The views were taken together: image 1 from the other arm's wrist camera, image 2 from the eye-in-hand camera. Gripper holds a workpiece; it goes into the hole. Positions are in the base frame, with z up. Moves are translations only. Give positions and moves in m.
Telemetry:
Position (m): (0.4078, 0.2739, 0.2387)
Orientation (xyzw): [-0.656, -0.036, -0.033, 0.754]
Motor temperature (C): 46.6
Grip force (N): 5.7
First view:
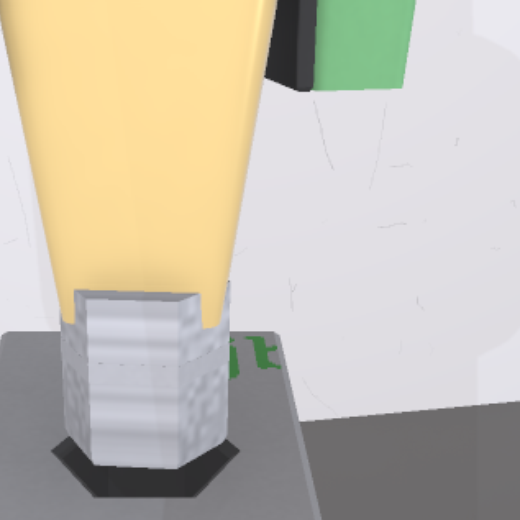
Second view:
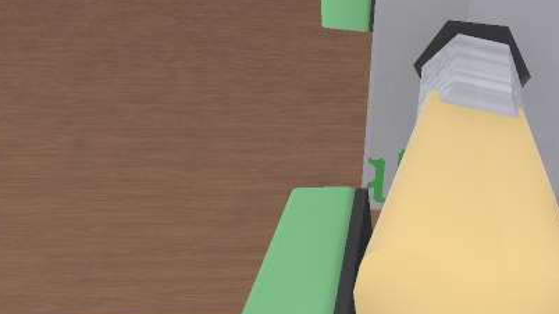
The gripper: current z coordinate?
0.2387 m
